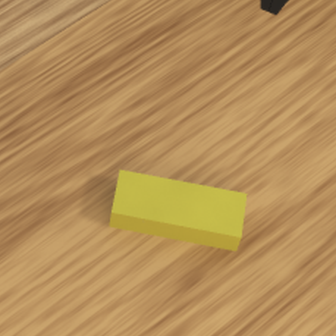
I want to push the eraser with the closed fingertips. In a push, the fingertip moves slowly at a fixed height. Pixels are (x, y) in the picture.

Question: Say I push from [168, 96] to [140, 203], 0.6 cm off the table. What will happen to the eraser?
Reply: It slides, and turns counterclockwise by about 25° (seen from above).
